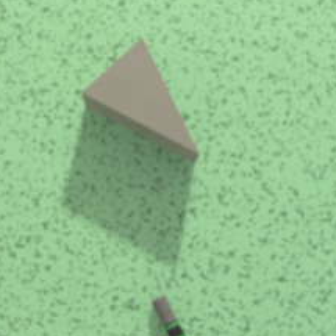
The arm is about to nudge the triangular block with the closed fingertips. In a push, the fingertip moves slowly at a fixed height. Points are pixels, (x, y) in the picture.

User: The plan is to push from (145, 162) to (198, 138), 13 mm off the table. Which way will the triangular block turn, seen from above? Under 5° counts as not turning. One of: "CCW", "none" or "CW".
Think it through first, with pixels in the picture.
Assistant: In the picture, it goes mostly right.
The center of mass is at (140, 101).
The push's line passes below the center of mass.
Pushing right, below the center of mass, turns it counterclockwise.
Answer: CCW
